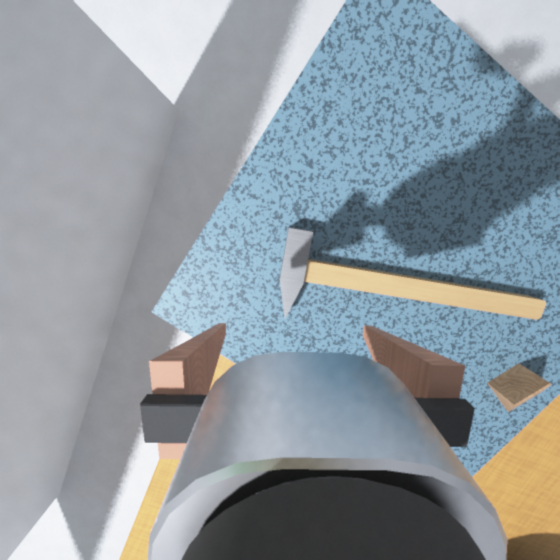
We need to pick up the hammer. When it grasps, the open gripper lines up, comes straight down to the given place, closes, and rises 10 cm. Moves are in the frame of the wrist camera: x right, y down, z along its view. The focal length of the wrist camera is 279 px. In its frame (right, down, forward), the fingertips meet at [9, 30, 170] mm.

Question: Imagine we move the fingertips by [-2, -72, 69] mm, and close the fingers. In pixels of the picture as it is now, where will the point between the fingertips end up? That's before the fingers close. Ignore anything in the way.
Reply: [288, 231]

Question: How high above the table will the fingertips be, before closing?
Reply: 9 mm

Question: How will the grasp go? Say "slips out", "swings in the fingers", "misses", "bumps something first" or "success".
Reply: success
